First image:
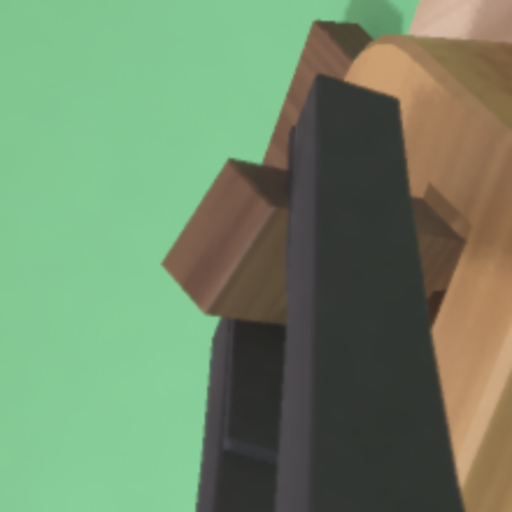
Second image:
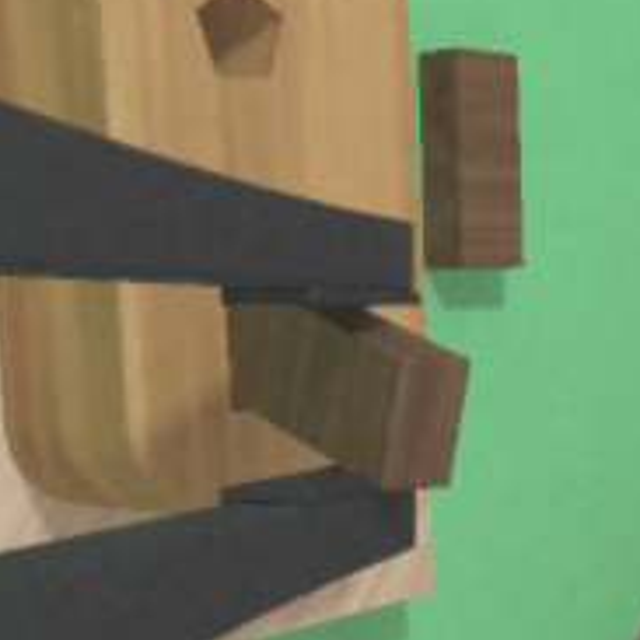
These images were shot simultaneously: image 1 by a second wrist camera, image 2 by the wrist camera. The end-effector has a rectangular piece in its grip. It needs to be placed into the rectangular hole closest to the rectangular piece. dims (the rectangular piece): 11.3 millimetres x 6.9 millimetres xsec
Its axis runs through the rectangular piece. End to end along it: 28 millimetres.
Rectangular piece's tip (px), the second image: (269, 338)
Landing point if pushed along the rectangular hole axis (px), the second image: (254, 338)
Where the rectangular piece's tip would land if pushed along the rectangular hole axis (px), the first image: (431, 268)
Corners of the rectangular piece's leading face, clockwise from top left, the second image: (244, 279), (310, 282), (292, 395), (227, 396)
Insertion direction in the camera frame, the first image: [0.84, 0.01, 0.54]
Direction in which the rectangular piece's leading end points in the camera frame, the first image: [0.63, 0.12, 0.77]

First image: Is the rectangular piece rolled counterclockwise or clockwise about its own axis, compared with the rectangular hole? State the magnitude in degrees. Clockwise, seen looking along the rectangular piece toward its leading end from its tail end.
Clockwise, 4°

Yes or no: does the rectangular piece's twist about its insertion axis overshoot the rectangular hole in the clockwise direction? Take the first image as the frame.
Yes
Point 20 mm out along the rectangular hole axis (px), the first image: (247, 259)
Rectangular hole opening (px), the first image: (429, 259)
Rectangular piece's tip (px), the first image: (412, 268)

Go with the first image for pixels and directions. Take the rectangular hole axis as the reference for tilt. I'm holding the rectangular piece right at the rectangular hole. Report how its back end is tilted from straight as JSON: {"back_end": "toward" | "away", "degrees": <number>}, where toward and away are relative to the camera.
{"back_end": "toward", "degrees": 18}

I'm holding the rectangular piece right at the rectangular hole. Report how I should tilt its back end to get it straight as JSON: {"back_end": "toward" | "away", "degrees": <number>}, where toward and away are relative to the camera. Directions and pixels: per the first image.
{"back_end": "away", "degrees": 18}

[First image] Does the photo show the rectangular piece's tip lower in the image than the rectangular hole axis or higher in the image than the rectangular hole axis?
Lower

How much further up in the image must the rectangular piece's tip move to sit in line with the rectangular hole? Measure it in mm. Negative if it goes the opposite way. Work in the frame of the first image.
1
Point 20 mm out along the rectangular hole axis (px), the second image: (407, 343)
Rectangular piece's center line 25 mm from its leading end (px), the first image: (238, 239)
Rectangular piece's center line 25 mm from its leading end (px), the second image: (409, 415)
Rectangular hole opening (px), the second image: (261, 343)
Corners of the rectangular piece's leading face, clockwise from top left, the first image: (423, 198), (468, 242), (402, 338), (359, 292)

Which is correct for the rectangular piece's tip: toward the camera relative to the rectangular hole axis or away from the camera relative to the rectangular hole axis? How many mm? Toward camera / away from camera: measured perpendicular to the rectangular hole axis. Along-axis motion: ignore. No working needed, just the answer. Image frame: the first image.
0 mm

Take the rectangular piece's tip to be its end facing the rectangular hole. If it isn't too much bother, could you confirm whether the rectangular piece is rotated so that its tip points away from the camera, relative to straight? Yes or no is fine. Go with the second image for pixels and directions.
Yes
